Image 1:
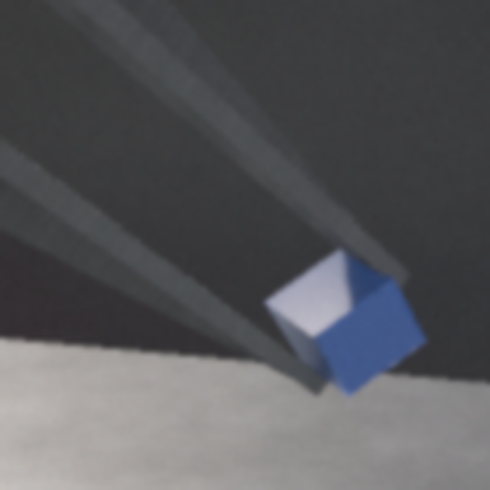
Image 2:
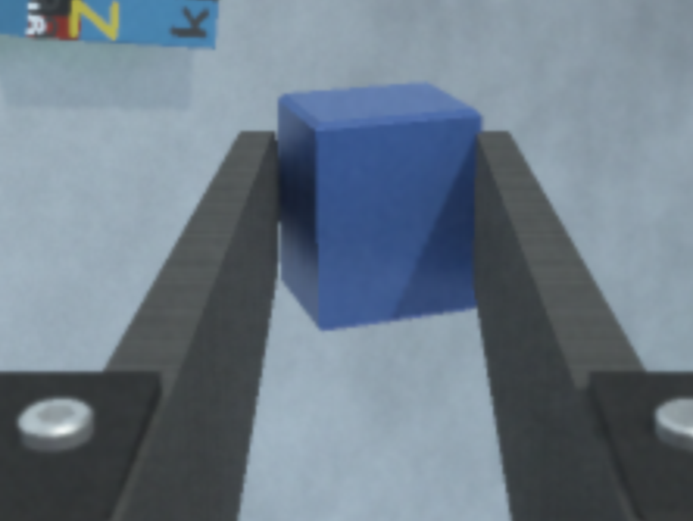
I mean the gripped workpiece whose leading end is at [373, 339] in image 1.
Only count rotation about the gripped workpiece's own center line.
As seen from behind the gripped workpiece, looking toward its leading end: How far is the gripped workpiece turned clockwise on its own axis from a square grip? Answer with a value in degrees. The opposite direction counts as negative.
-19.6

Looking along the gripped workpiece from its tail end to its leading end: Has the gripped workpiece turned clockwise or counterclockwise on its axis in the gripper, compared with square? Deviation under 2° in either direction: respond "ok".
Counterclockwise
